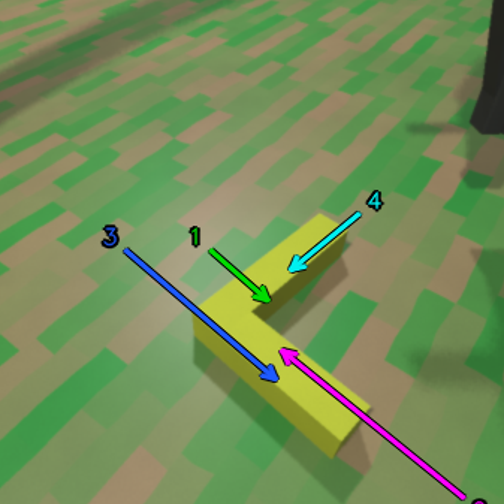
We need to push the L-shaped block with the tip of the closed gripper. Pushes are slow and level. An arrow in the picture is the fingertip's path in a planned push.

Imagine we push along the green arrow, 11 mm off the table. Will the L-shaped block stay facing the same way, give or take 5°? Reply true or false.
true
